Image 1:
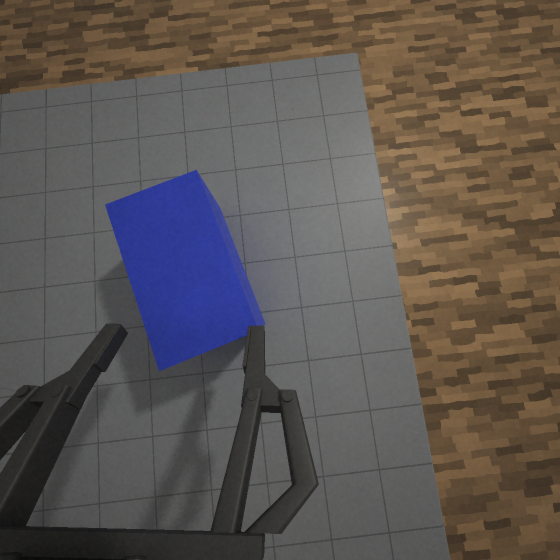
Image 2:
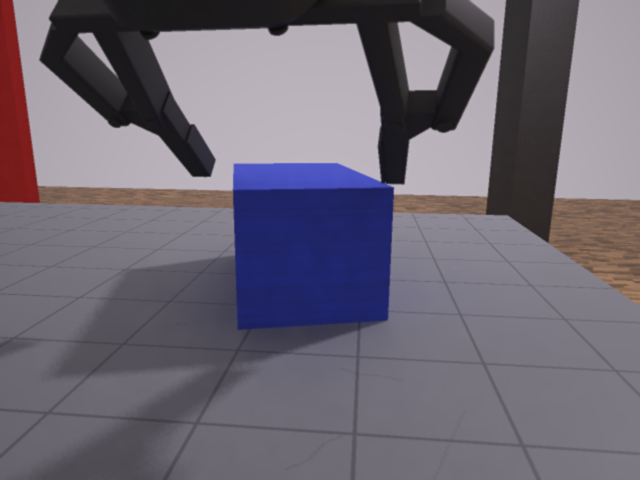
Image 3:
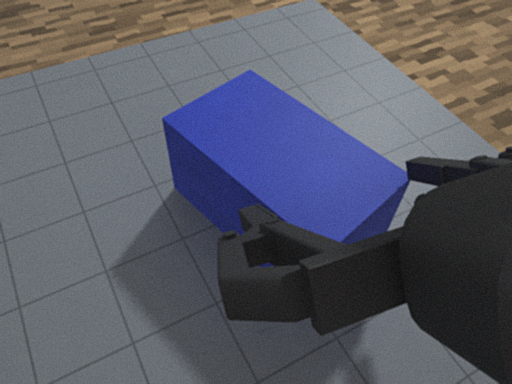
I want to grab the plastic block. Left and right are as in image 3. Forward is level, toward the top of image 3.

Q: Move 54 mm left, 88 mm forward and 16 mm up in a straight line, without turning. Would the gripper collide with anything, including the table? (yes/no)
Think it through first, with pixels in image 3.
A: Path of the gripper's tip: [336, 191] to [221, 41]
Height above the table: 62 mm to 78 mm
Nothing is in the way.
Answer: no
